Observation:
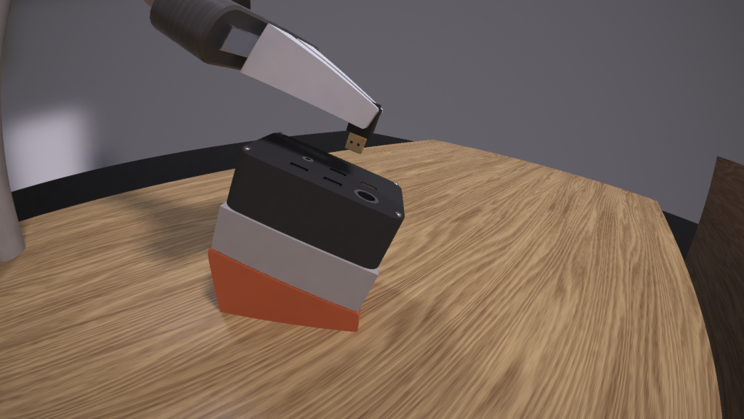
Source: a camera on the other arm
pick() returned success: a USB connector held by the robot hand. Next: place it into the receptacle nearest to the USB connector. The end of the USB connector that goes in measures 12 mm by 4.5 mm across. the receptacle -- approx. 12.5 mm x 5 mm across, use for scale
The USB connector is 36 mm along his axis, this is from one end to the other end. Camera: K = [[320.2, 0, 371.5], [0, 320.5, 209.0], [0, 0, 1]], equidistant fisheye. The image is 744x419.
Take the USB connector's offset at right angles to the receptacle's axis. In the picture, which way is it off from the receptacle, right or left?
right
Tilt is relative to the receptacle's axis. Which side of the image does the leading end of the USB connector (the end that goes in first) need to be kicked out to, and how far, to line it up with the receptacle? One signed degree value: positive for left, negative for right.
5°
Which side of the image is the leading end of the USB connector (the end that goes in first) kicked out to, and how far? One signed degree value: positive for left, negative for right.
-5°
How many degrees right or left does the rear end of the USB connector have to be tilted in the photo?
5° right.
